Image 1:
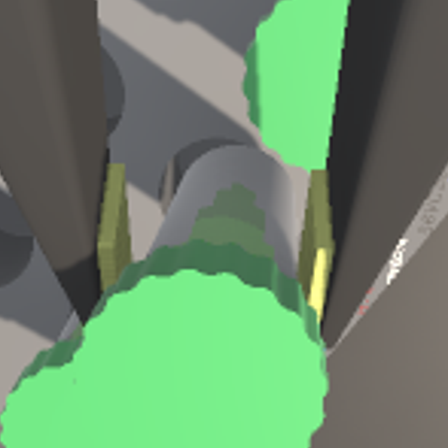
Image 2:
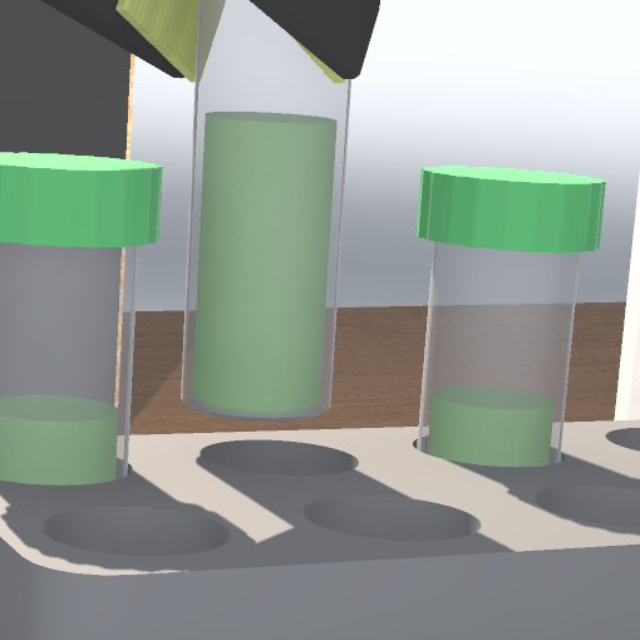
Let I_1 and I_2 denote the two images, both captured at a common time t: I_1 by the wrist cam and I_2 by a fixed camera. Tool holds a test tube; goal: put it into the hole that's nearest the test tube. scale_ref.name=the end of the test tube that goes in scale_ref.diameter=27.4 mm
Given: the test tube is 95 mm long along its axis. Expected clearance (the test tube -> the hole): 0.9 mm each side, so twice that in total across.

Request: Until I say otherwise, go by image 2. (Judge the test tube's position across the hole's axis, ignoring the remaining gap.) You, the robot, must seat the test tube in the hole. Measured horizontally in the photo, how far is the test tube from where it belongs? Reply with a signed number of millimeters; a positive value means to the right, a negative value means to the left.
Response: -5 mm
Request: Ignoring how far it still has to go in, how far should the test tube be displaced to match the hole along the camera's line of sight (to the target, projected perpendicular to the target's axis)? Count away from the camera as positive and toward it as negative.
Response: -1 mm
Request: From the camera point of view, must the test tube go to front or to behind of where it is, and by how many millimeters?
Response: To front, 1 mm
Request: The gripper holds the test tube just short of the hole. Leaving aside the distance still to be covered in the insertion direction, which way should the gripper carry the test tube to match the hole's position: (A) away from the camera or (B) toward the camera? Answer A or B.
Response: B
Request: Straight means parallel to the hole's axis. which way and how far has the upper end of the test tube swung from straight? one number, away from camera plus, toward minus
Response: -1.5°
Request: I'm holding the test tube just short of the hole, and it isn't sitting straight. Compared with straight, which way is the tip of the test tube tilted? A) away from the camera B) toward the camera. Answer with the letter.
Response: A
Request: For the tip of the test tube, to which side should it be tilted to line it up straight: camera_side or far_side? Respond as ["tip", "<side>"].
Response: ["tip", "camera_side"]
